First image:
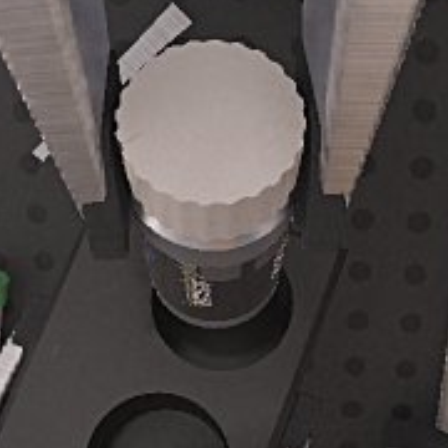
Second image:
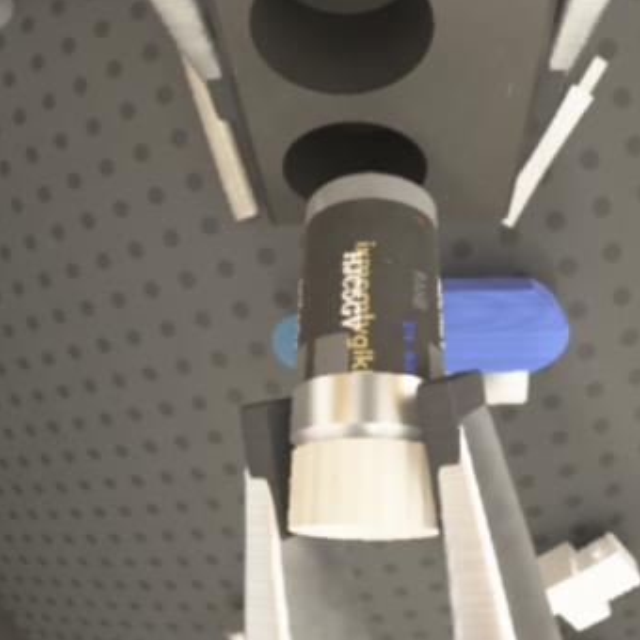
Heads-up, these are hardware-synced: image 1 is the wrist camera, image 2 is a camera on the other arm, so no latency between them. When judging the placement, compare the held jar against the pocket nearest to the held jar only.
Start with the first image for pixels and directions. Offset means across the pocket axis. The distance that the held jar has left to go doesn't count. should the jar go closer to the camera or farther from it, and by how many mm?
closer to the camera, 5.0 mm
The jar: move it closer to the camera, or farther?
Closer
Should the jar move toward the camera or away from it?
toward
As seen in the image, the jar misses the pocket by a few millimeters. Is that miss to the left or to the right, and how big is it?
To the left, 1.2 mm
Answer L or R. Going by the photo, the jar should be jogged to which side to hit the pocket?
R
